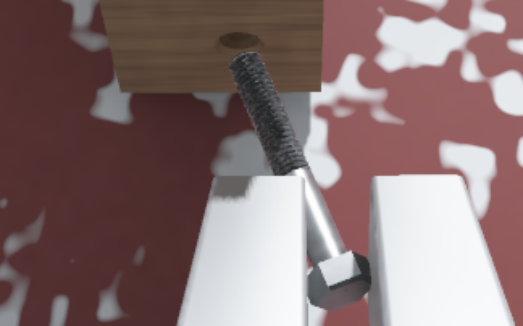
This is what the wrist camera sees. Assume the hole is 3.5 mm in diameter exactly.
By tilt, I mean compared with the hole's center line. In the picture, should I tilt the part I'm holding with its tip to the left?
No

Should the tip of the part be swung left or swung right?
It should be swung right.

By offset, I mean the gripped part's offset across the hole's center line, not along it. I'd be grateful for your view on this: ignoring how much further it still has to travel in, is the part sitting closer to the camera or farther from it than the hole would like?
closer

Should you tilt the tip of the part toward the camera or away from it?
toward

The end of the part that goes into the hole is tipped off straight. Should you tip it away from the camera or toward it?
toward

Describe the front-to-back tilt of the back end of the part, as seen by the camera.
Leaning toward the camera
